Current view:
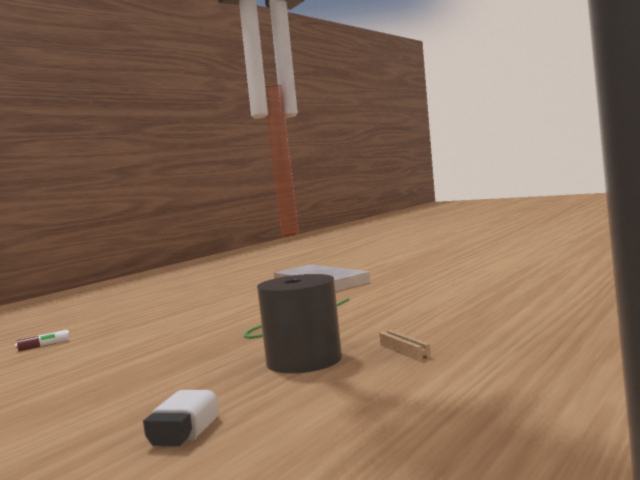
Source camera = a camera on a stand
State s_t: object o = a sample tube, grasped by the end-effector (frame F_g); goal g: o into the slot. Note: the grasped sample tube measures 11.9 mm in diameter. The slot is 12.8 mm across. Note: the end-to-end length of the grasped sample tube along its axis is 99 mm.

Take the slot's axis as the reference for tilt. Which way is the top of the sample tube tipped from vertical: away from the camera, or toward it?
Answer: toward
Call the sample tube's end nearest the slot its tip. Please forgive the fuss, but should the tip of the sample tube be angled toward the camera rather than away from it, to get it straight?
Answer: Yes
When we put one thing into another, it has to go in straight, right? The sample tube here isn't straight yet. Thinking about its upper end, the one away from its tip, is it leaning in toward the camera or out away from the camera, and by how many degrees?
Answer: In toward the camera, 4 degrees.
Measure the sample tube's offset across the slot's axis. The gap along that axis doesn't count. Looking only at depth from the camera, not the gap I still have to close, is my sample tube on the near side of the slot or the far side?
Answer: It's on the near side.
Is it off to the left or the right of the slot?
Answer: right
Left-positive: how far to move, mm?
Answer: 2.0 mm
